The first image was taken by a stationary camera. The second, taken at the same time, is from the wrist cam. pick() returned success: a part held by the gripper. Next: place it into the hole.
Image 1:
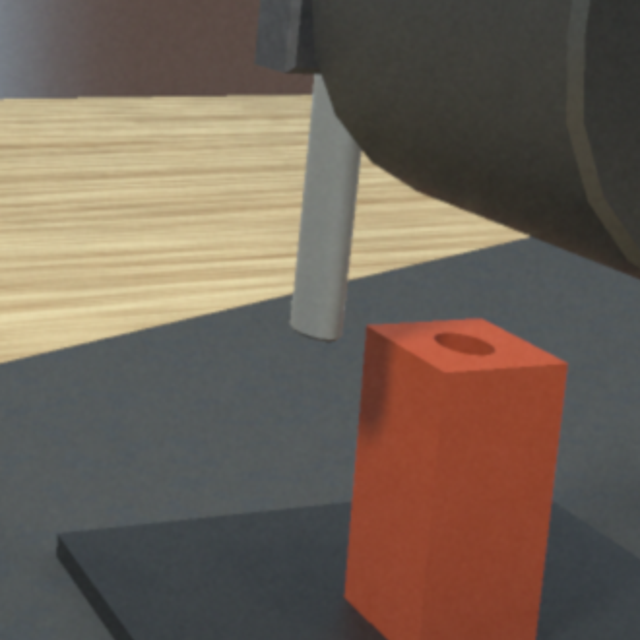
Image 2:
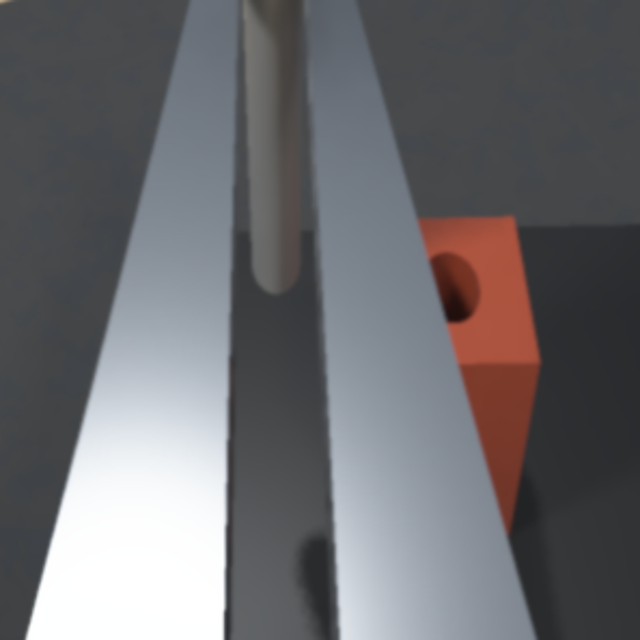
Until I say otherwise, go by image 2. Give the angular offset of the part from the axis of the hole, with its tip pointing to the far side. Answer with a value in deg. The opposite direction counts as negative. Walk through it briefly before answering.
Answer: Tip at (276, 265)
30 mm back along its center line: (274, 91)
If it were straight, that would be at (264, 91)
The difference has a component of 0.5 px to the far side
At about 6.21 px/mm, that's 0.5 / 6.21 = 0.1 mm
Its upper end leans asin(0.1 / 30) = 0° that way
Final answer: 0
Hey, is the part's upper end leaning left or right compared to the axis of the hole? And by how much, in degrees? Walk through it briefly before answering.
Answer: Tip at (276, 265)
30 mm back along its center line: (274, 91)
If it were straight, that would be at (264, 91)
The difference has a component of 9.5 px right
At about 9.06 px/mm, that's 9.5 / 9.06 = 1.0 mm
Its upper end leans asin(1.0 / 30) = 2° that way, so its tip points left
Final answer: Right, 2 deg
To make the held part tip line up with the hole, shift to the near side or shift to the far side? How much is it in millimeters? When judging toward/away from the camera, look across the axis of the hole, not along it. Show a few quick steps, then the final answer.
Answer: Image 2: tip at (276, 265), hole at (450, 286)
Image 1: tip at (315, 332), hole at (464, 343)
Let g be the gap along the axis, d the offset away from image 2's camera, and s the offset to the right in image 2
s ≈ -22.0 mm
In image 2 it looks 0.2 mm out along the axis: 0.62 g + 0.78 d + 0.09 s = 0.2
In image 1 it looks -0.5 mm out along the axis: 0.96 g + 0.24 d + 0.13 s = -0.5
Solving: g = 2.2 mm, d = 1.0 mm
Final answer: Near side, 1.0 mm
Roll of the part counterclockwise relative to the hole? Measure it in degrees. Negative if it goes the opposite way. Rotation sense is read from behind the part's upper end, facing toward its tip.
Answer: 1
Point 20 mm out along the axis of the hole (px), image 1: (478, 201)
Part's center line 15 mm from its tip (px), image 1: (326, 223)
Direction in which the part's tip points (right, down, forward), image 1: [-0.09, 0.96, 0.27]
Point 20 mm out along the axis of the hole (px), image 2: (459, 178)
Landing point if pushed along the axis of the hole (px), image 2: (277, 276)
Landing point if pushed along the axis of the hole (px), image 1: (314, 348)
